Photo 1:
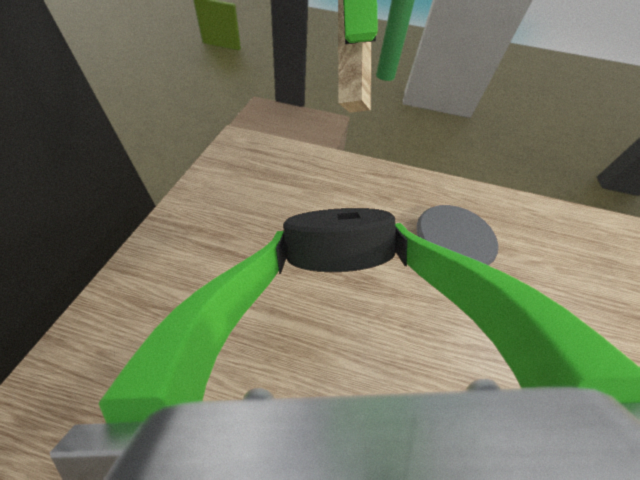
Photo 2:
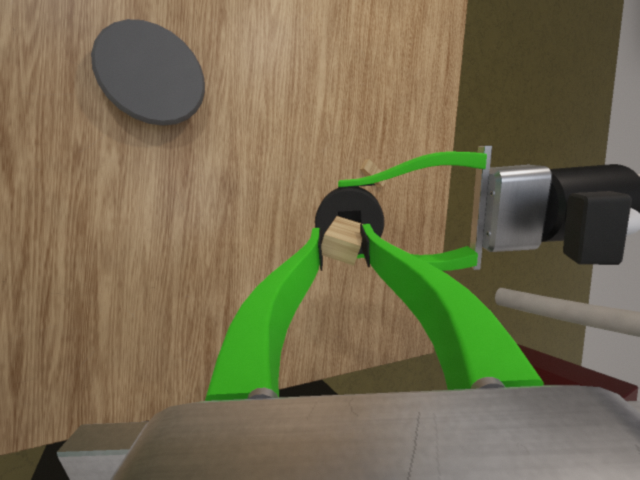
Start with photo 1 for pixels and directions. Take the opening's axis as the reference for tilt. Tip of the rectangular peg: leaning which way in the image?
Left

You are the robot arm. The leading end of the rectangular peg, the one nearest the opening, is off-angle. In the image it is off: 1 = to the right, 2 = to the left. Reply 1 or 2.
2

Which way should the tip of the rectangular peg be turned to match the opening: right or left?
Right

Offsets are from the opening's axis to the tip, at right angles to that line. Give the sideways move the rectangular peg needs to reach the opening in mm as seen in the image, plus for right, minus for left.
-5.9 mm

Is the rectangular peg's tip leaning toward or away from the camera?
It's leaning toward the camera.

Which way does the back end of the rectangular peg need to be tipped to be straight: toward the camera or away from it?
The back end needs to be tipped toward the camera.
